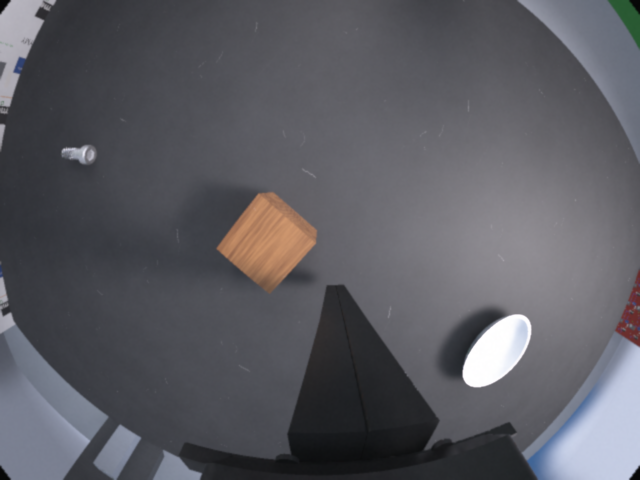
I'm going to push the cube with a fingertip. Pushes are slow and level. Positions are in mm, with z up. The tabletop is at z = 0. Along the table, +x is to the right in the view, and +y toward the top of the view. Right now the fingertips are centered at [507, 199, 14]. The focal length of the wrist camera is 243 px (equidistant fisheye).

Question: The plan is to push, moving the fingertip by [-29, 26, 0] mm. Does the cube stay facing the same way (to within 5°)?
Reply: Yes.
